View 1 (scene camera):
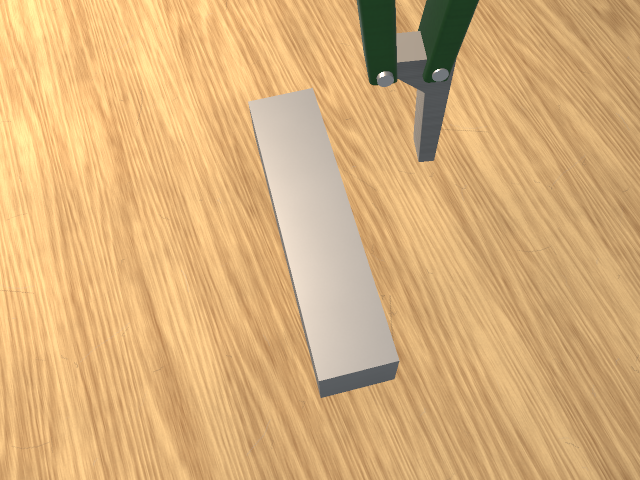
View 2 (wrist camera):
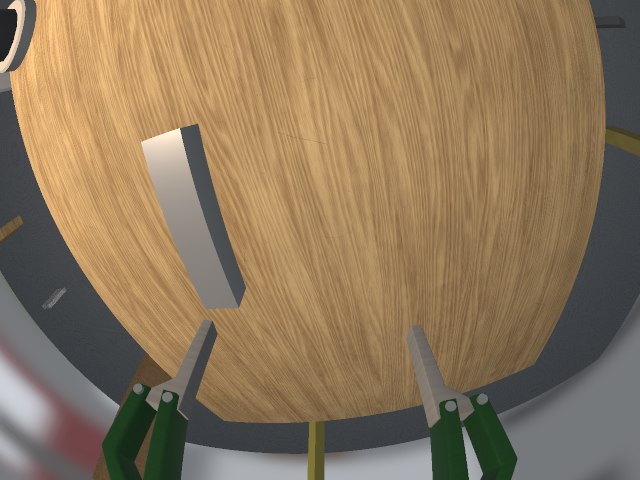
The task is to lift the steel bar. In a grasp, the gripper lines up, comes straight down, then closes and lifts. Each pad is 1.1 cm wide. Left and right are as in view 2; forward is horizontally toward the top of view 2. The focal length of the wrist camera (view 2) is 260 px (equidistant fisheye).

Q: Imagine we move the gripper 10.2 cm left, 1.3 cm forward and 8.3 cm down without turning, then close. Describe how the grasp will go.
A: It's held firmly, and lifts cleanly.
